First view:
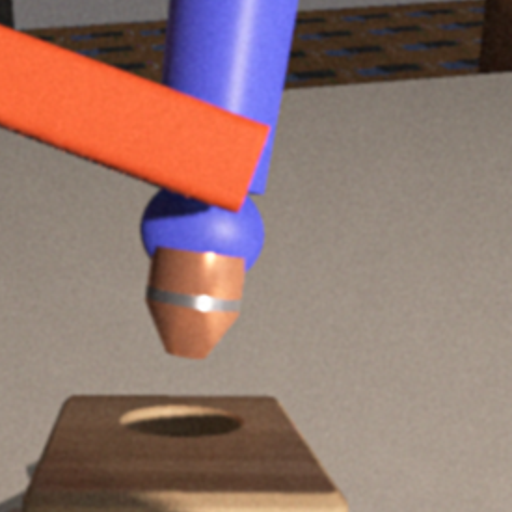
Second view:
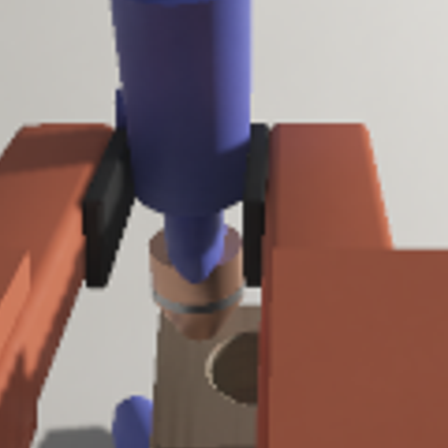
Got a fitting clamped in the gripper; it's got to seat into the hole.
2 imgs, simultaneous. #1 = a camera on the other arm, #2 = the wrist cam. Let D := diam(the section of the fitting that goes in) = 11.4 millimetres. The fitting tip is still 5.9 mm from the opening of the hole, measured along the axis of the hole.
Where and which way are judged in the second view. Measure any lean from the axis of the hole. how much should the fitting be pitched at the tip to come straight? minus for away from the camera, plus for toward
-8°

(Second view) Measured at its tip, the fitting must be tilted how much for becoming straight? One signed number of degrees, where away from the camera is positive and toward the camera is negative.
+8°

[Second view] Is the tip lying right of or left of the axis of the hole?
Left

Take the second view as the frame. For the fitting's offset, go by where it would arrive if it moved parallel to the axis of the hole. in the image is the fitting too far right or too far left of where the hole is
too far left

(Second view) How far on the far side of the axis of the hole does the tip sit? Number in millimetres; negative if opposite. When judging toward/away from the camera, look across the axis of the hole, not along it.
+1

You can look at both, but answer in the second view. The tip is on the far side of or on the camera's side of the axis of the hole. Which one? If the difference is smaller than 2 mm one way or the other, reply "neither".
neither
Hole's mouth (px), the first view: (182, 420)
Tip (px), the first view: (185, 354)
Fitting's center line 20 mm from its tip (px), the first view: (207, 187)
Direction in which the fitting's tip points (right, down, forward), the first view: [-0.14, 0.99, -0.08]
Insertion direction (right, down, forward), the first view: [0.00, 1.00, -0.07]
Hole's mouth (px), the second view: (261, 366)
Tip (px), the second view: (200, 329)
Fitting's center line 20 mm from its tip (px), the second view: (192, 188)
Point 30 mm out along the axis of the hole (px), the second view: (255, 175)
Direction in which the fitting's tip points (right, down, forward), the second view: [0.04, 0.88, 0.47]
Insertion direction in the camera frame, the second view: [0.04, 0.81, 0.58]
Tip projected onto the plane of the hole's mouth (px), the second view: (202, 363)
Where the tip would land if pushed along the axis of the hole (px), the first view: (185, 405)

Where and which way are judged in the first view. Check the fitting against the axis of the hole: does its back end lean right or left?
Right

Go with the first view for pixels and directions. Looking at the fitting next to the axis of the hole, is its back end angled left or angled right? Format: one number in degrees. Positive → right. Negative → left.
+8
